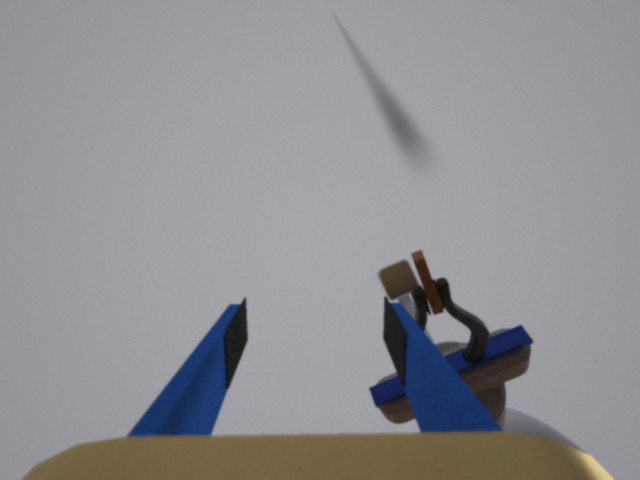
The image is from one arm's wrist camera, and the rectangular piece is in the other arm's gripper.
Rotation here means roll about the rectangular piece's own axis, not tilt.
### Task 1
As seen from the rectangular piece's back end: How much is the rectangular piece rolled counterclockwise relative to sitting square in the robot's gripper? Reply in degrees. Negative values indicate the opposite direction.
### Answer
10
